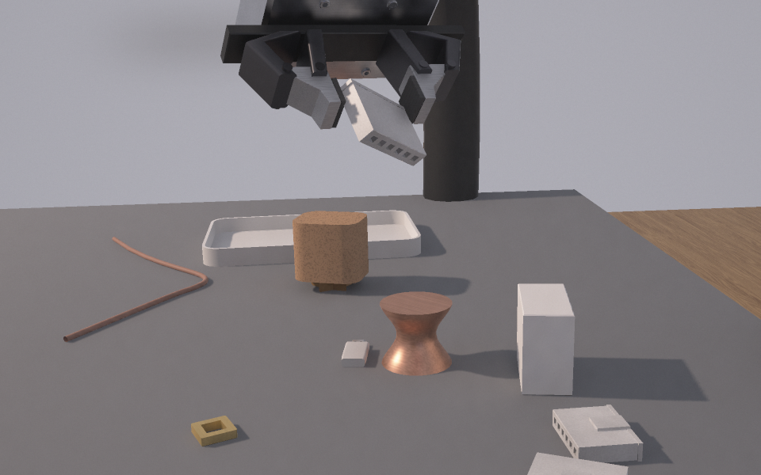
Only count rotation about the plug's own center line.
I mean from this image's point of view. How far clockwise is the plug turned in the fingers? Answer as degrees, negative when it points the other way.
+31
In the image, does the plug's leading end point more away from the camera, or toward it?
toward
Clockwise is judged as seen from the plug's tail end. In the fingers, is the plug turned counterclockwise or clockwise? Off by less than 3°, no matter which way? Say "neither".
counterclockwise
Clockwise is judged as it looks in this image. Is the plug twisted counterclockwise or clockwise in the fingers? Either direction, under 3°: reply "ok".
clockwise
